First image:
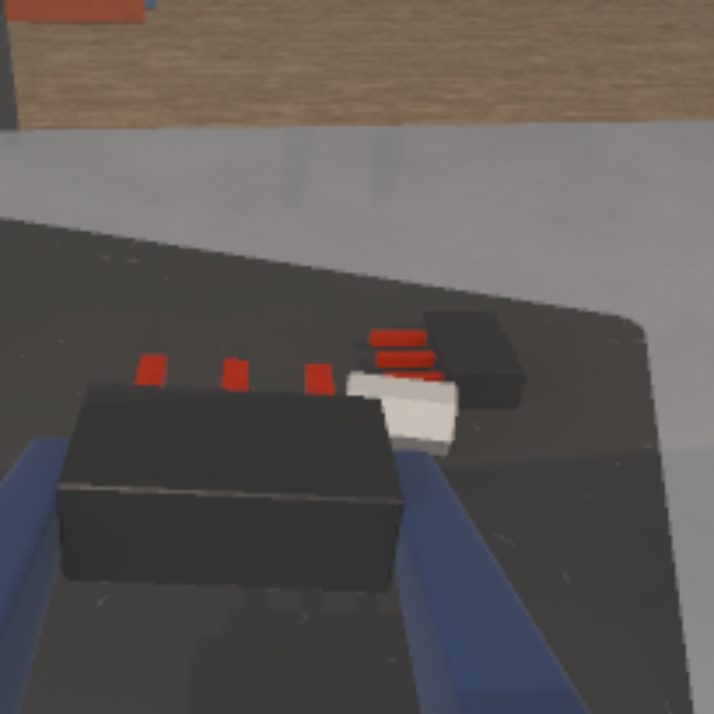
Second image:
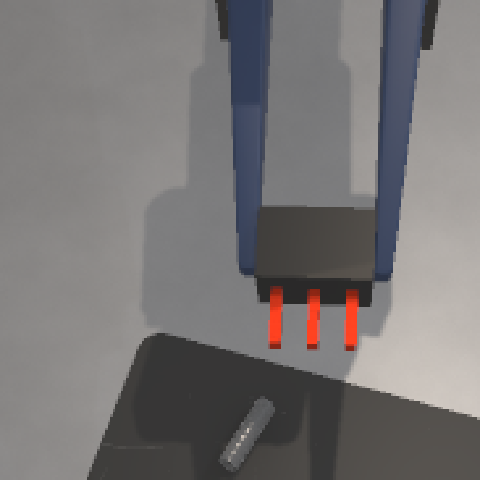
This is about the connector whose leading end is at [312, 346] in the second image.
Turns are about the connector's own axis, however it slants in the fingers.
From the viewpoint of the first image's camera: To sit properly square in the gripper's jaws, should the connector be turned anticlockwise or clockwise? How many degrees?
Anticlockwise, 1.0°
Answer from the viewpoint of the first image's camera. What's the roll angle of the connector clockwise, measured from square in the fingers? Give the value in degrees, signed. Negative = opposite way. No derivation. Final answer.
1.0
